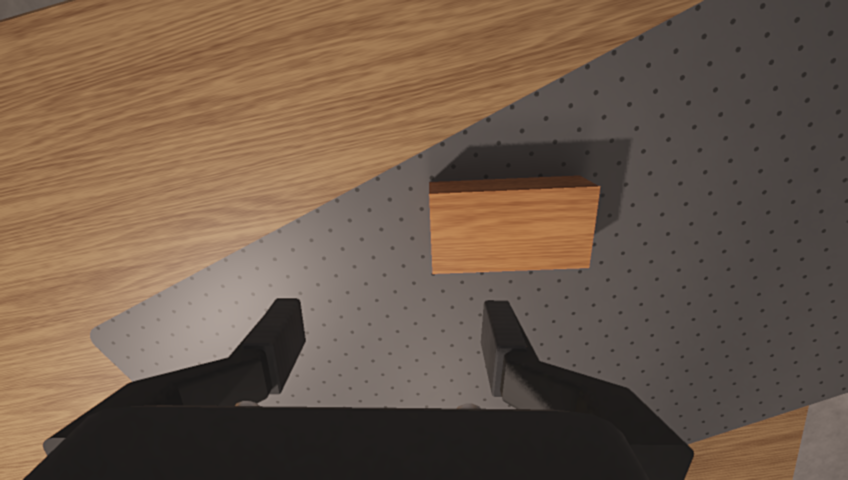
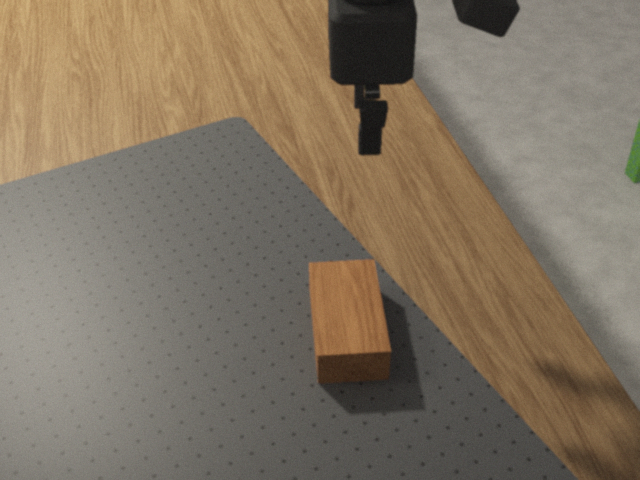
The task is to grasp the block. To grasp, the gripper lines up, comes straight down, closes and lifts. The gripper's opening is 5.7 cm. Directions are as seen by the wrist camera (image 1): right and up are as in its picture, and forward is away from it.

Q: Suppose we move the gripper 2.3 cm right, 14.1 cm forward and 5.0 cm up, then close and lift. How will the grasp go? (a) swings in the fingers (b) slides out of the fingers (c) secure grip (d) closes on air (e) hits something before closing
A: e

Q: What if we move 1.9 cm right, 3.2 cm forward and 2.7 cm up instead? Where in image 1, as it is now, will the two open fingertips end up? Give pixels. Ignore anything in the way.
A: (376, 237) and (516, 238)

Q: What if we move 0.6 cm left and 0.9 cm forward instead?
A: (294, 314) and (459, 316)
